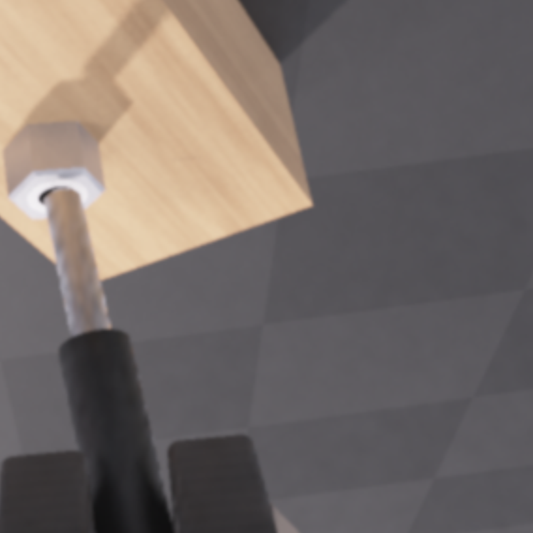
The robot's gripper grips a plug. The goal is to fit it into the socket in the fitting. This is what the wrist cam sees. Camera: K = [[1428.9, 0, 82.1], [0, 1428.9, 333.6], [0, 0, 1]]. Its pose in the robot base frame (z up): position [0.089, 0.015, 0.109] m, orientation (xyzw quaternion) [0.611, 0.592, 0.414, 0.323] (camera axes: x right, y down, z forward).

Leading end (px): (61, 194)
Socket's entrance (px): (57, 196)
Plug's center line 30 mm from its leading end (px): (118, 458)
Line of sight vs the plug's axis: 58°
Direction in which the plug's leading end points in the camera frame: [-0.18, -0.87, 0.45]
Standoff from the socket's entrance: 1.6 mm
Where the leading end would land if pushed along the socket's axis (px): (59, 182)
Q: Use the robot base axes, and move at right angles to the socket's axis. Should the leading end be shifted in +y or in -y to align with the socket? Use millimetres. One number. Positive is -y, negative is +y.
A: 0.2
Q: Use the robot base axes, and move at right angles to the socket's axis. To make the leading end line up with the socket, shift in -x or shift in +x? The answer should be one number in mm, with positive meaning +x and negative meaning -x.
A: 2.7
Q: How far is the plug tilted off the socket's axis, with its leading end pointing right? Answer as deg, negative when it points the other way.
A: -4
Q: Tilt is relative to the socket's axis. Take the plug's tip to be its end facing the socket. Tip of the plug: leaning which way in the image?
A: Left
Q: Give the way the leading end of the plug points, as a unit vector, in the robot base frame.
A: [0.01, -0.06, -1.00]
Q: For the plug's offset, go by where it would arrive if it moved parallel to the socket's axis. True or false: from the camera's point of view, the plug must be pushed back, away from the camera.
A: True
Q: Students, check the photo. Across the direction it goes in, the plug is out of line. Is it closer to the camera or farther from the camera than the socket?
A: Closer
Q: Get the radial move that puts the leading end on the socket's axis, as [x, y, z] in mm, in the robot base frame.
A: [2.7, -0.2, 0.0]
